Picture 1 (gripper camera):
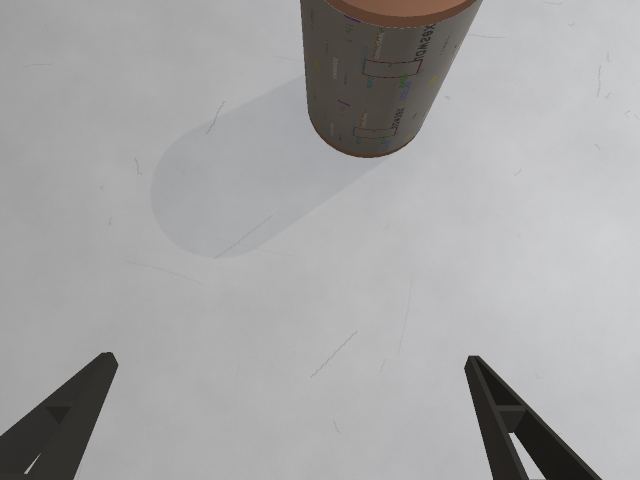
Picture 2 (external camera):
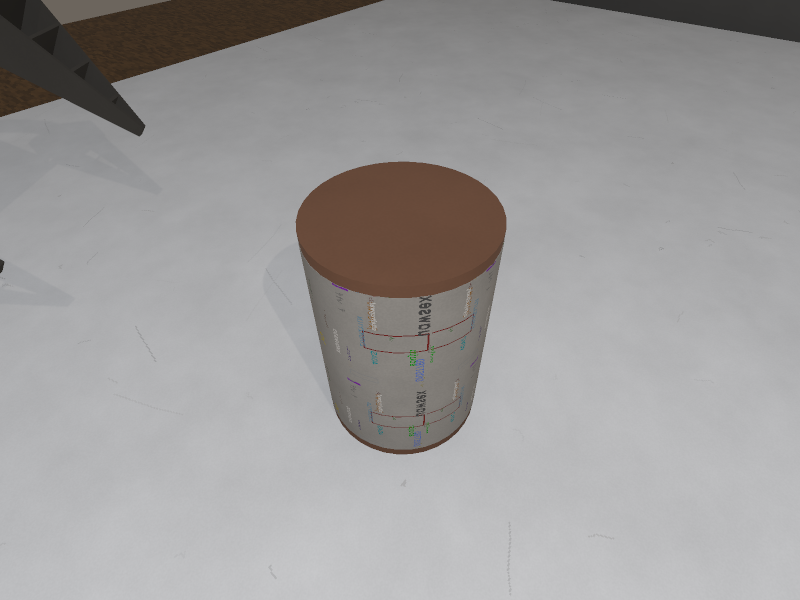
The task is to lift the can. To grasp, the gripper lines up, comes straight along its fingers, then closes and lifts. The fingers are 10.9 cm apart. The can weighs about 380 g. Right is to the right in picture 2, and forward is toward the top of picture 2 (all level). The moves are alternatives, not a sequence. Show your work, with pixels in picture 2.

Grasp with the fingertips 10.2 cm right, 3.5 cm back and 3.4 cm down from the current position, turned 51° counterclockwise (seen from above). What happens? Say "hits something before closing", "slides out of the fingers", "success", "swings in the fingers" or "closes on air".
Open fingertips: [242, 240] and [395, 357]
Their height above the table: 5.9 cm
Way in: a finger hits the can at [369, 353].
Answer: hits something before closing

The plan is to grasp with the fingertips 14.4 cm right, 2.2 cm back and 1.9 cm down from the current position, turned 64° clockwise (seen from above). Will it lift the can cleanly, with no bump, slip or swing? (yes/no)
Open fingertips: [281, 279] and [506, 219]
Their height above the table: 7.4 cm
Way in: clear.
The fingers overlap it by 2.0 cm from their tips.
They meet a corner or a slope.
That's too steep for friction to hold.
Answer: no

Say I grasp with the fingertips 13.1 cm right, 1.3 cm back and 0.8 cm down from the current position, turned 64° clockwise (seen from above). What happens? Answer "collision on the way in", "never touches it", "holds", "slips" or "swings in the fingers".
Open fingertips: [248, 246] and [478, 190]
Their height above the table: 8.5 cm
Way in: clear.
The fingers overlap it by 0.3 cm from their tips.
They meet a corner or a slope.
That's too steep for friction to hold.
Answer: slips

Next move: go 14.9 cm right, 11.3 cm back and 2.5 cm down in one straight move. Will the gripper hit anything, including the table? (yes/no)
Path of the gripper's tip: [84, 187] to [416, 442]
Height above the table: 9.3 cm to 6.9 cm
After 13.6 cm, a finger hits the can at [330, 249].
Answer: yes

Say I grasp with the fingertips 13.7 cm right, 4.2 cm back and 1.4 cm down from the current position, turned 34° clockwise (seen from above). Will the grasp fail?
Open fingertips: [282, 353] and [455, 208]
Their height above the table: 7.9 cm
Way in: clear.
The fingers overlap it by 3.9 cm from their tips.
Width at the pads: 7.1 cm
Once gripped, the pads press on it about 10° from head-on.
Weight: about 380 g
Center of mass: [402, 317]
The pads can hold that.
Answer: No

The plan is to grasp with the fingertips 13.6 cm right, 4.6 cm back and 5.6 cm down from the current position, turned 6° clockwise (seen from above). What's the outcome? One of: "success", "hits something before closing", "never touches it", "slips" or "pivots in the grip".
Open fingertips: [358, 449] and [405, 265]
Their height above the table: 3.8 cm
Way in: clear.
The fingers overlap it by 4.0 cm from their tips.
Width at the pads: 7.2 cm
Once gripped, the pads press on it about 10° from head-on.
Weight: about 380 g
Center of mass: [402, 317]
The pads can hold that.
Answer: success
